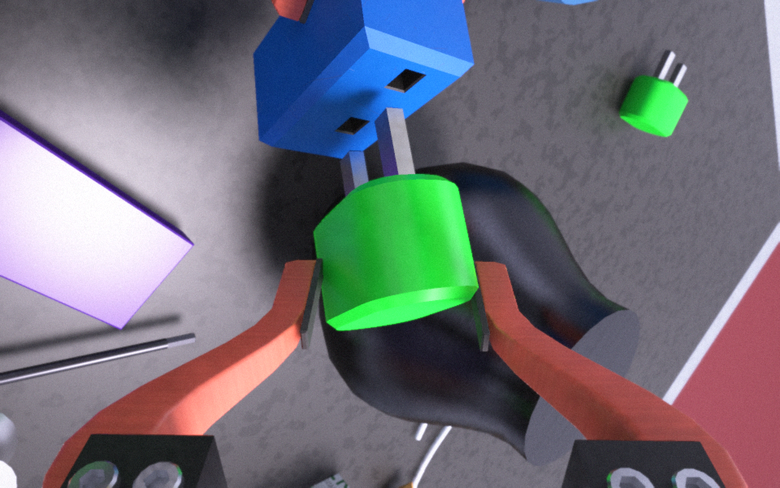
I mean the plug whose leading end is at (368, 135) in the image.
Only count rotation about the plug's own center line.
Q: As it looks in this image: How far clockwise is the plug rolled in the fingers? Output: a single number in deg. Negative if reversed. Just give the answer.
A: 26
